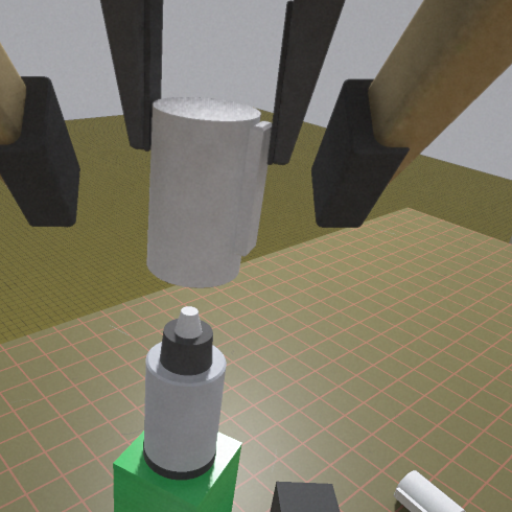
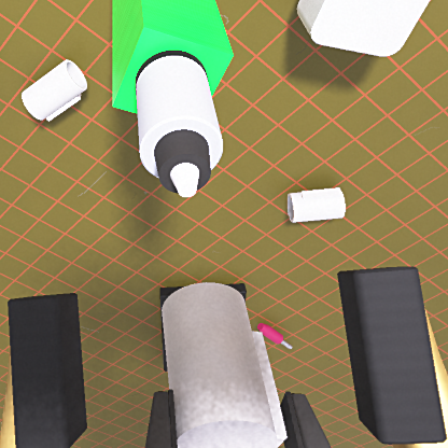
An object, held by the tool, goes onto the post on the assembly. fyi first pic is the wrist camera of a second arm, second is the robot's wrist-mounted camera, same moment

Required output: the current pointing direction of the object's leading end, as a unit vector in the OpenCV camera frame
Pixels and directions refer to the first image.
[-0.08, 0.85, 0.51]

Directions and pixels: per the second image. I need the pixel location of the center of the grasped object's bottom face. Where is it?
(203, 308)

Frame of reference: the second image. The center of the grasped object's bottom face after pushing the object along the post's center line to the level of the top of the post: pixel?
(193, 239)

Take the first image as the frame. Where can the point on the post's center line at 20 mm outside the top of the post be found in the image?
(194, 240)

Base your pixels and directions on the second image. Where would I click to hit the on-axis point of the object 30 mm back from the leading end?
(223, 434)

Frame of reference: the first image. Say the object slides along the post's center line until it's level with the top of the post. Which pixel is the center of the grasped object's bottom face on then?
(187, 350)

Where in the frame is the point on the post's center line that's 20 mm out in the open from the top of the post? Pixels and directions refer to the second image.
(196, 251)

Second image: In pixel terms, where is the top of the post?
(187, 190)

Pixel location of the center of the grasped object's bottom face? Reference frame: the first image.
(193, 266)

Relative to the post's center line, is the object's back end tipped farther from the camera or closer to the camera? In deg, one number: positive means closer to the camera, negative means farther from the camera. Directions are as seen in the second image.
0

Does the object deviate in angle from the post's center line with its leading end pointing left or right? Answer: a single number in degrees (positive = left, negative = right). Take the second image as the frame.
1

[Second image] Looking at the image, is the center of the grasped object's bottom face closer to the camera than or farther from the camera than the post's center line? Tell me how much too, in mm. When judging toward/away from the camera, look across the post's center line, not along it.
farther, 17.7 mm

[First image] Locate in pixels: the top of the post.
(189, 310)

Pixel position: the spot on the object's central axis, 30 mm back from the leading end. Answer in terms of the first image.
(205, 119)

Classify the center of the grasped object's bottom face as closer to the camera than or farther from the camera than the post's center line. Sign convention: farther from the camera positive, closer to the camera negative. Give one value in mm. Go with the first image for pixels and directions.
-17.7
